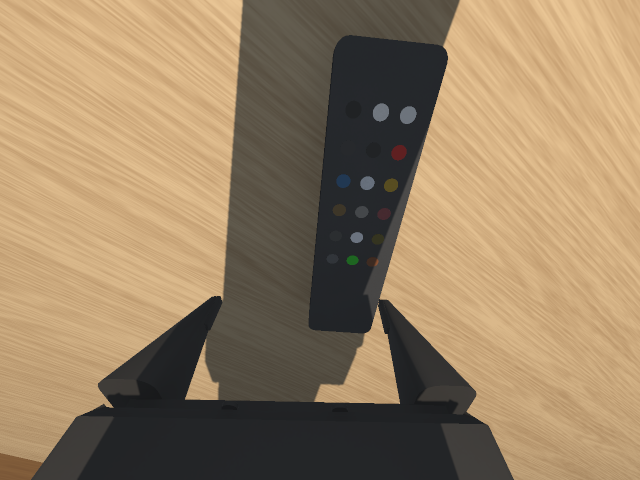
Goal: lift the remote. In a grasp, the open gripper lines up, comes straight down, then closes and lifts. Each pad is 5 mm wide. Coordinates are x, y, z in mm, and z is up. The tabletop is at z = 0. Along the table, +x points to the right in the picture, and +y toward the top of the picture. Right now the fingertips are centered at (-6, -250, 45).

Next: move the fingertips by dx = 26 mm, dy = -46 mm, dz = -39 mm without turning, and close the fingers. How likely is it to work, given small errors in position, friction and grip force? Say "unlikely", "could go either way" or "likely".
likely

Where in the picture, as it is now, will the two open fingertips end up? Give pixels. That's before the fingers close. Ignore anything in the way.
(285, 306) and (396, 308)

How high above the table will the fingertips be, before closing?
6 mm
